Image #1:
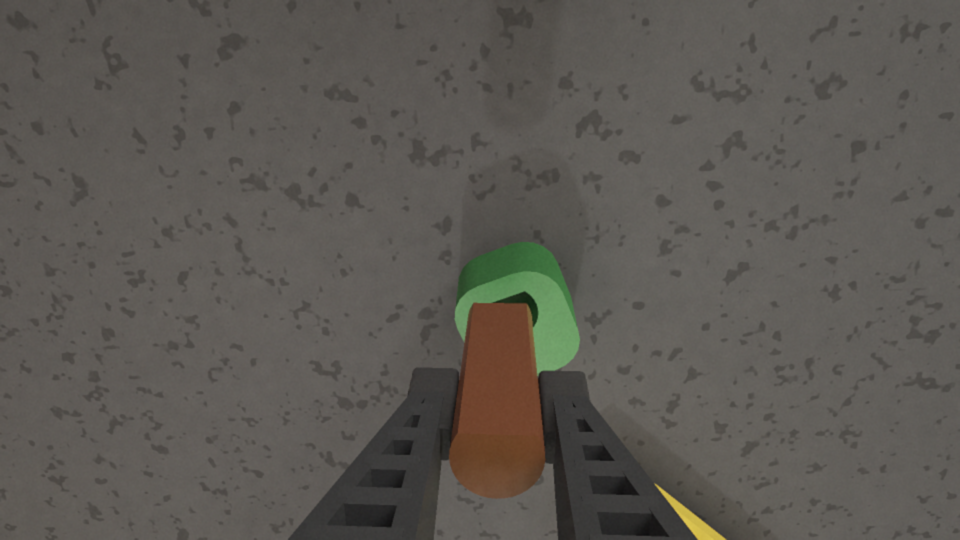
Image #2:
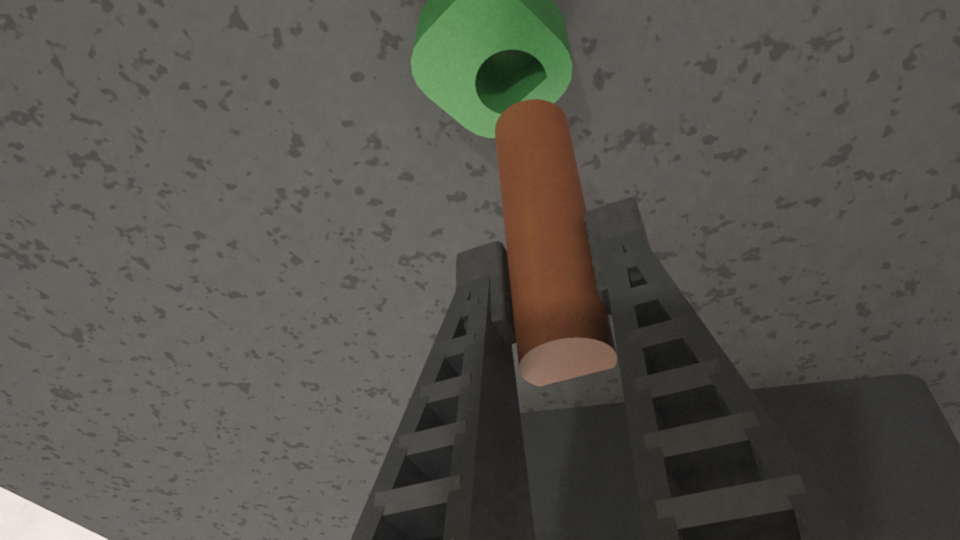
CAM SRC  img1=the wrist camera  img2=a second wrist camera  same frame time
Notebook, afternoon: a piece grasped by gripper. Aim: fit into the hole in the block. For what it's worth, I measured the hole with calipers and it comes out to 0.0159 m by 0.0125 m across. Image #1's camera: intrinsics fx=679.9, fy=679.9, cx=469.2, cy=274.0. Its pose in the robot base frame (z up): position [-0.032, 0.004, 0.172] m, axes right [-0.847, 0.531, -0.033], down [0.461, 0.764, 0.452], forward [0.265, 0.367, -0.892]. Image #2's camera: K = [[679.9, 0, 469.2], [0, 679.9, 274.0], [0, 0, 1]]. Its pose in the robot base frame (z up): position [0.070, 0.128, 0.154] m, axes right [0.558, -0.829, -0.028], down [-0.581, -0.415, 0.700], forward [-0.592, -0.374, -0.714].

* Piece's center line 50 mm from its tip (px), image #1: (497, 433)
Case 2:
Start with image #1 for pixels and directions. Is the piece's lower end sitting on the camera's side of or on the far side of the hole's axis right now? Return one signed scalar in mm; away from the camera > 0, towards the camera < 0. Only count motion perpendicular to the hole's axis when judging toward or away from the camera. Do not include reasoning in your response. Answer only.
-5.3
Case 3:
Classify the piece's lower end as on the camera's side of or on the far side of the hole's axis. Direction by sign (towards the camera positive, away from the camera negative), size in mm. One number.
+5.3
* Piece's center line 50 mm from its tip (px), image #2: (561, 325)
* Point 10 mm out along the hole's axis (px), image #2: (511, 107)
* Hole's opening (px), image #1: (507, 313)
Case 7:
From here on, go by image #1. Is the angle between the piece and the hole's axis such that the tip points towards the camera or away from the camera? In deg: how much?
Away, 8°
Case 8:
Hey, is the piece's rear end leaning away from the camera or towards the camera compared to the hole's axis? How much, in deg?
Towards, 8°
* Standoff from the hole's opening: 12.2 mm
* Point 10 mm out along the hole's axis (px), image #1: (508, 334)
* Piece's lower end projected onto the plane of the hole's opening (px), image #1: (499, 295)
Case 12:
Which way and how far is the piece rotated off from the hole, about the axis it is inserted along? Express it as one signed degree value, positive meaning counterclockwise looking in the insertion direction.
-22°
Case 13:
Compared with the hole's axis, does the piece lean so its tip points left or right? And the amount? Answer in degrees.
Right, 1°
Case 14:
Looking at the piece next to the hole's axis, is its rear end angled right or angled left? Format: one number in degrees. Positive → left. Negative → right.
+1
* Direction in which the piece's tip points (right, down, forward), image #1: [0.05, -0.32, 0.94]
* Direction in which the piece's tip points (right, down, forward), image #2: [-0.04, -0.78, 0.62]
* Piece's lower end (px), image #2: (531, 129)
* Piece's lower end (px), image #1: (499, 320)
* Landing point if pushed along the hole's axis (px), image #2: (529, 99)
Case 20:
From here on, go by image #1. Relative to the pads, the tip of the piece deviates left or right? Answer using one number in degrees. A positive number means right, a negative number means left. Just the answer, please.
0
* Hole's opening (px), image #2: (511, 83)
